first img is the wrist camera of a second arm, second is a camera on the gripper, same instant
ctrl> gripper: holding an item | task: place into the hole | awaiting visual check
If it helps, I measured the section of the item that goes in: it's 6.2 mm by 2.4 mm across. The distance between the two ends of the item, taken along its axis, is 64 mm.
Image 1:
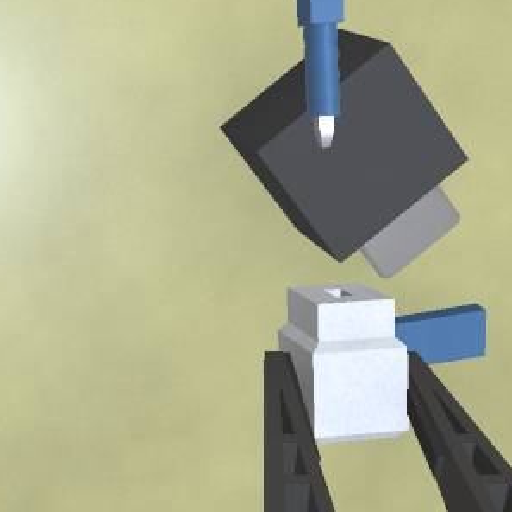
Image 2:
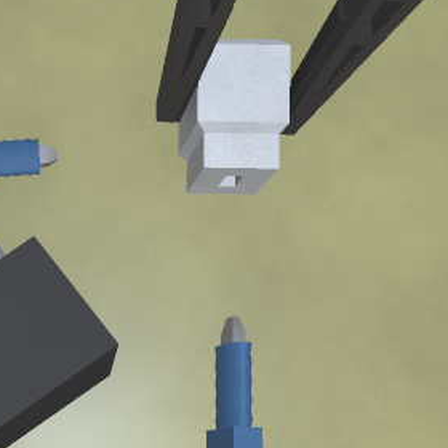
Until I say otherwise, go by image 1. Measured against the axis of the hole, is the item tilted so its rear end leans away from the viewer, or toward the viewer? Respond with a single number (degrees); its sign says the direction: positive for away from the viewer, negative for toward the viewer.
0
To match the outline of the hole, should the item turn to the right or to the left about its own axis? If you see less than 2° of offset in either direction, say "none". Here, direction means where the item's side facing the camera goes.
Right
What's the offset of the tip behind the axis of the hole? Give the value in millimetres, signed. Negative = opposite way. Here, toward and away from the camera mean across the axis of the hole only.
2
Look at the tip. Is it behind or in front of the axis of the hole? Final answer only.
Behind
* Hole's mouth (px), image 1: (338, 292)
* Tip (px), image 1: (324, 146)
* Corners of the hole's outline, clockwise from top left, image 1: (323, 290), (340, 288), (354, 295), (336, 296)
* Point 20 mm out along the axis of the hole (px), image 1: (336, 178)
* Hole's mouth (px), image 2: (230, 181)
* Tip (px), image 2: (232, 317)
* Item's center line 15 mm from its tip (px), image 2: (233, 396)
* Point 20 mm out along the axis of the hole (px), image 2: (229, 286)
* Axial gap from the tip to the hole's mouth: 25 mm
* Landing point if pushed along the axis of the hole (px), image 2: (233, 185)
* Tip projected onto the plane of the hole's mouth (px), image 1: (327, 290)
